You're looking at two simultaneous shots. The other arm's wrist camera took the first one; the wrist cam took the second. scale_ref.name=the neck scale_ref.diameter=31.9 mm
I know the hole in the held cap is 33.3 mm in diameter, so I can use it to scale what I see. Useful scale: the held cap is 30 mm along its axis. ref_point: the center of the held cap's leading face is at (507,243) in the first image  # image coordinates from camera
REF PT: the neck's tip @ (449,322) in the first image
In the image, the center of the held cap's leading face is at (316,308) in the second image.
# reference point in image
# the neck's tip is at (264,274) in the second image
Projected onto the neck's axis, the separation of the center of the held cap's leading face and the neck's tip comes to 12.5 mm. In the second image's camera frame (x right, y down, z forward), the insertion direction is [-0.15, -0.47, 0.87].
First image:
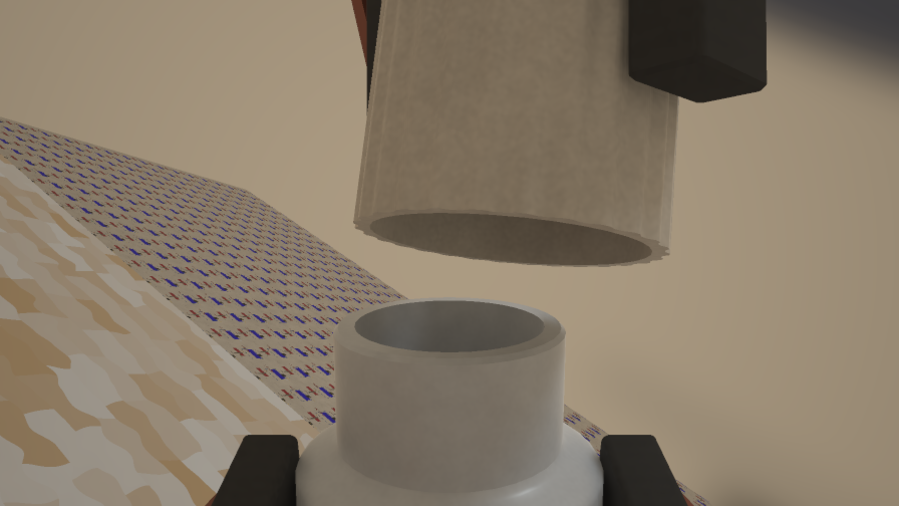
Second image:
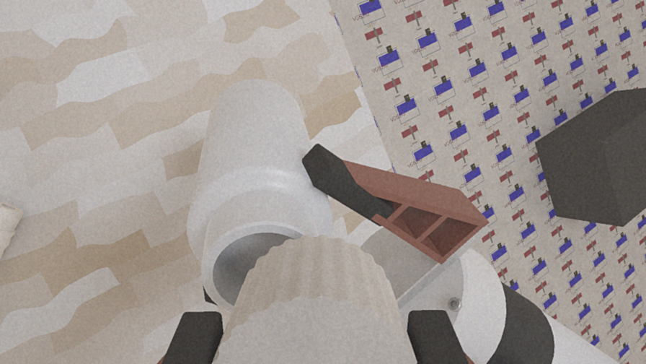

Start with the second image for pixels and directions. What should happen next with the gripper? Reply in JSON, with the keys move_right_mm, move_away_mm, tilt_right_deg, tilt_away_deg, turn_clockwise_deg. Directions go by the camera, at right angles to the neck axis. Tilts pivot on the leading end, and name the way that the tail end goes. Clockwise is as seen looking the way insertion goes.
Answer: {"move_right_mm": -11.8, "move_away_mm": -2.1, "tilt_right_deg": 7, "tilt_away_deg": 16, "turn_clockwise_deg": 0}
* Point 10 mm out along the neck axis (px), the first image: (449,251)
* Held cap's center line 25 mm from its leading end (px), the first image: (526,48)
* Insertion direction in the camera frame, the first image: [0.00, 0.99, 0.16]
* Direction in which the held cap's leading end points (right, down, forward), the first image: [-0.11, 0.99, -0.13]
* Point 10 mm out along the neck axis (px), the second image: (265,301)
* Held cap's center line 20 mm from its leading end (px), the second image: (315,359)
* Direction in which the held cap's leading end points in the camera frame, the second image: [0.00, -0.22, 0.98]
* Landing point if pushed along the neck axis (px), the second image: (310,274)
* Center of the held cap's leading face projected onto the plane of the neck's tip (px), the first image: (505,343)
